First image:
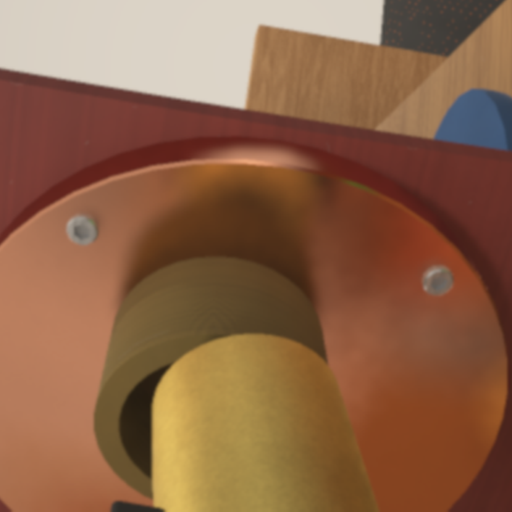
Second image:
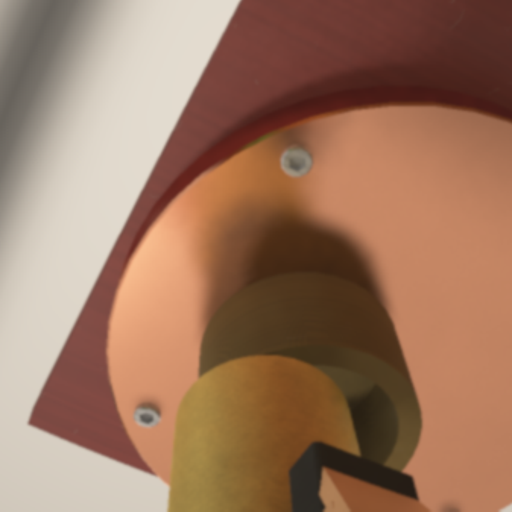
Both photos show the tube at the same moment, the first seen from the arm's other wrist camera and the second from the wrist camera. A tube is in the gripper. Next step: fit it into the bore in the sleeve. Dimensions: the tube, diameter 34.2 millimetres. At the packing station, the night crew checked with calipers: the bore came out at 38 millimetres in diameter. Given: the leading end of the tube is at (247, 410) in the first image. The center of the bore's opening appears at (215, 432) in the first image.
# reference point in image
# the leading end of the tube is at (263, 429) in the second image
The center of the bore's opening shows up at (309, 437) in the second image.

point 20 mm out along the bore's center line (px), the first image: (213, 503)
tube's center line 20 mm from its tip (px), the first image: (259, 484)
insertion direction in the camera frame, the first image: [-0.03, -0.28, 0.96]
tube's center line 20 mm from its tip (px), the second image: (268, 494)
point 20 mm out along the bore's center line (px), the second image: (317, 503)
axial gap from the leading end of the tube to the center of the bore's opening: 8.3 mm
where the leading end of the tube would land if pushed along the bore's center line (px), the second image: (261, 403)
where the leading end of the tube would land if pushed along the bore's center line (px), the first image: (246, 383)

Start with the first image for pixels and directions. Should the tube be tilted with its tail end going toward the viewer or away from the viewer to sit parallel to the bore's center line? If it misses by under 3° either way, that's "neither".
neither

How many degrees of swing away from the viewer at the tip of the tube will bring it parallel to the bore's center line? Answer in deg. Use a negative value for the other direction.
-1

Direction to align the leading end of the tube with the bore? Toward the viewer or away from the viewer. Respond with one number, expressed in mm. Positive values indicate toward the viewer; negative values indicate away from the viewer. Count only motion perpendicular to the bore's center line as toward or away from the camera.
-12.5

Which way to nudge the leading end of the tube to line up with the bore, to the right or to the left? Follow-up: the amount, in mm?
left, 6.0 mm

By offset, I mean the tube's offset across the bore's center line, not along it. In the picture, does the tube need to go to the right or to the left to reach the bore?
It needs to go to the left.

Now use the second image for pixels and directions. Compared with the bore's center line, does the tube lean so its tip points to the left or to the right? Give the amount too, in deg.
left, 1°

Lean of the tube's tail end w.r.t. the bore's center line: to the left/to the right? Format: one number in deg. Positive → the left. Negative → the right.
-1
